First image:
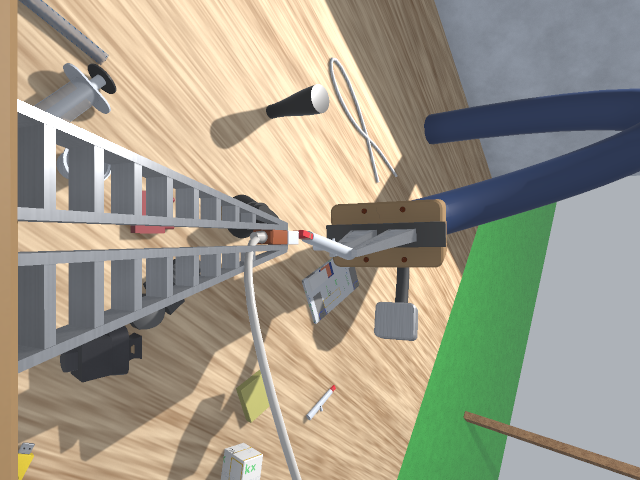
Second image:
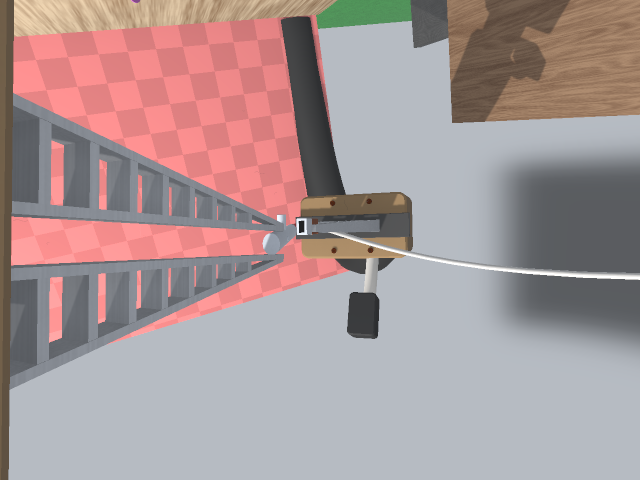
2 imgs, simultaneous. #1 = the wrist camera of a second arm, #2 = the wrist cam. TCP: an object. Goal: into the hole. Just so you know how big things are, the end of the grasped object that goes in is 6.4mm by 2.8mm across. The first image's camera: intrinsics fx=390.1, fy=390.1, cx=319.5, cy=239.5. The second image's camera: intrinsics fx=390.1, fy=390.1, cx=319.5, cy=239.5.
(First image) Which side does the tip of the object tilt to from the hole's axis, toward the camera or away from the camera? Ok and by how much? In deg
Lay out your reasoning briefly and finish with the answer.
Tip at [297, 232]
50 mm back along its center line: [342, 251]
If it were straight, that would be at [335, 235]
The difference has a component of 8.0 px toward the camera
At about 1.56 px/mm, that's 8.0 / 1.56 = 5.1 mm
Its back end leans asin(5.1 / 50) = 6° that way, so its tip points away from the camera
=> 6 deg away
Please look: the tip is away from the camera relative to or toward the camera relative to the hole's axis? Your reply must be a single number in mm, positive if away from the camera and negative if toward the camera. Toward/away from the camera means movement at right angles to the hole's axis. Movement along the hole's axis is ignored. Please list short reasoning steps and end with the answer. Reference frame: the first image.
The first image: tip at [297, 232], hole at [289, 237]
The second image: tip at [294, 229], hole at [301, 226]
Let g be the gap along the axis, d the offset away from the first image's camera, and s the offset downward in the first image
s ≈ -2.5 mm
In the first image it looks 4.0 mm out along the axis: 0.47 g - 0.88 d - 0.01 s = 4.0
In the second image it looks 1.3 mm across the axis (down is positive): -1.0 d - 0.03 s = 1.3
Solving: g = 6.2 mm, d = -1.2 mm
=> -1.2
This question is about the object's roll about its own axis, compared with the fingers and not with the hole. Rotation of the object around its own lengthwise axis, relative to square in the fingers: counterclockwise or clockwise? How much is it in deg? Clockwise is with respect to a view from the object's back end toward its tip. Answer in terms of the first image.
1 deg counterclockwise
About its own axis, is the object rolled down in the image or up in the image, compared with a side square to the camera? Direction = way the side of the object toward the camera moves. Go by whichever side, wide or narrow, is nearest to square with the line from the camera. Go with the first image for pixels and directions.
Up
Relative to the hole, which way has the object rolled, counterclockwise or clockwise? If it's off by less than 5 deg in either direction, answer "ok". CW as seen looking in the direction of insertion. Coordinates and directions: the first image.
ok
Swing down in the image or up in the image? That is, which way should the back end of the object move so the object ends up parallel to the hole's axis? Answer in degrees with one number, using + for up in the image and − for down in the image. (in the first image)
11
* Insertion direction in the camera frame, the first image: [-0.40, -0.01, -0.92]
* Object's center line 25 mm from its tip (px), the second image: [286, 234]
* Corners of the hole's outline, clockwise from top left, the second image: [298, 220], [304, 220], [304, 232], [299, 232]
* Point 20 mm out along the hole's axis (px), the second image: [289, 227]
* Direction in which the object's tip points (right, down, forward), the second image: [0.10, -0.13, 0.99]
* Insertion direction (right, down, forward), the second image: [0.29, -0.04, 0.96]
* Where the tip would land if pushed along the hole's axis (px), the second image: [297, 229]
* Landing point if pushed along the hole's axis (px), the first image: [291, 232]
